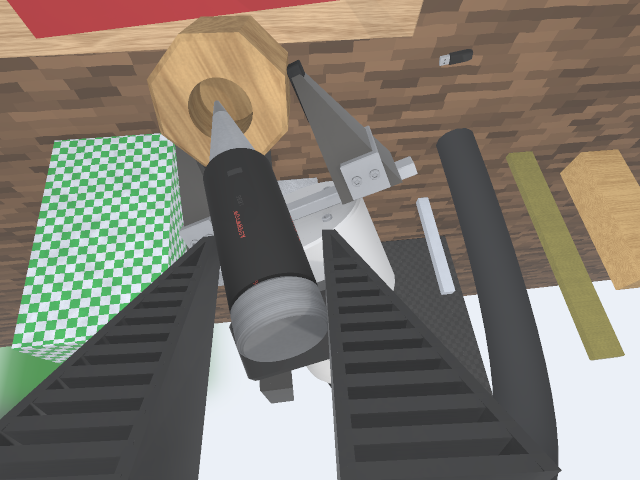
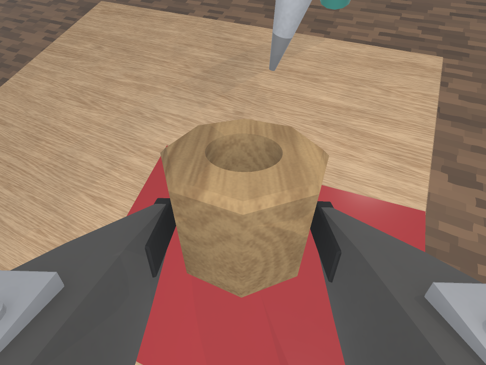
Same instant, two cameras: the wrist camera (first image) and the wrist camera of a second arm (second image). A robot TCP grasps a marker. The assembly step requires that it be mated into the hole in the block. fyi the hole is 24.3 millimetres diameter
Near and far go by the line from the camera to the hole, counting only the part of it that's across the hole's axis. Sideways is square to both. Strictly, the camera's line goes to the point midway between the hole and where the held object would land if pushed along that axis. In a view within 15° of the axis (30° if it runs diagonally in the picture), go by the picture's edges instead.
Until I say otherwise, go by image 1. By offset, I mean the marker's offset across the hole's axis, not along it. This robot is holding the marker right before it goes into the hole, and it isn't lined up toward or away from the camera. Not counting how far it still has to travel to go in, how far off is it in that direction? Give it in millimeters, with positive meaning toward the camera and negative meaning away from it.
+10.6 mm

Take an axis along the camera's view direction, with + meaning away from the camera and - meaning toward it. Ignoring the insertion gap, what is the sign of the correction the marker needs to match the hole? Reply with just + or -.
+

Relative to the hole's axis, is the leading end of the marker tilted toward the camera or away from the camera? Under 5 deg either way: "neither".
neither

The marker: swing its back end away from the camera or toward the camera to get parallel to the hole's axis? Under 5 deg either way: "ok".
ok

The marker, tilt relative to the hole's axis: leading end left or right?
Left

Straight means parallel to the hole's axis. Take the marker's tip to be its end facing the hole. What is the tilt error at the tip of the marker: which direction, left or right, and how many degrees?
Left, 20°
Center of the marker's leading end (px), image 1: (216, 103)
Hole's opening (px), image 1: (220, 110)
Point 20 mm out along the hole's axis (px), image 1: (210, 131)
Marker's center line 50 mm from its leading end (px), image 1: (247, 208)
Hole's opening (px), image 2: (243, 150)
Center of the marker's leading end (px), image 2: (272, 69)
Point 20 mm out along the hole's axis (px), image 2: (244, 83)
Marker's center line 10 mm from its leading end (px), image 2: (283, 31)
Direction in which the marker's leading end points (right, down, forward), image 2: [-0.17, 0.58, 0.79]
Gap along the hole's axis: 22.0 mm
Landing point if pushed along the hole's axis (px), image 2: (266, 139)
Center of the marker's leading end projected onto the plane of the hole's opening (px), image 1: (227, 82)
